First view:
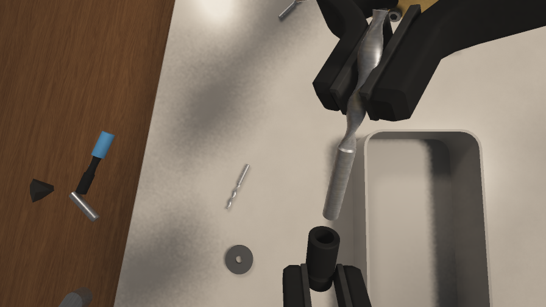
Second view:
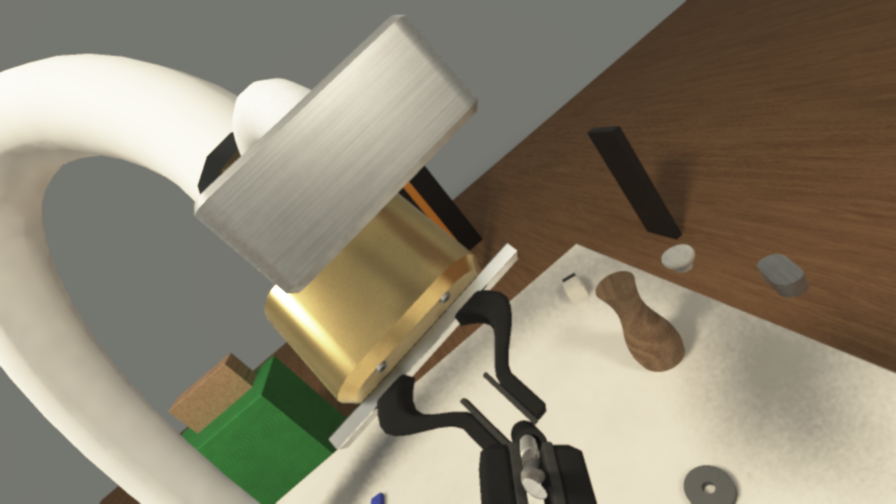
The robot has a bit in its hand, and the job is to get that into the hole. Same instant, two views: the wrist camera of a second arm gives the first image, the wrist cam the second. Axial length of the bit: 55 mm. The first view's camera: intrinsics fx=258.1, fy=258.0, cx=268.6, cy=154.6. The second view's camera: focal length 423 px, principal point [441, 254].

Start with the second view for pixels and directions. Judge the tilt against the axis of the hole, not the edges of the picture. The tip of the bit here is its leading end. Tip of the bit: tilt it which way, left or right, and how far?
5° to the left

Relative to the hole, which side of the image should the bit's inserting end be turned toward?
Left

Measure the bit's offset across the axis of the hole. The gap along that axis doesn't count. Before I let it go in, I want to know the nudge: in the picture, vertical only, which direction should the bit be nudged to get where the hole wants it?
Down

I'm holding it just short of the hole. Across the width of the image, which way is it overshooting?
To the left.
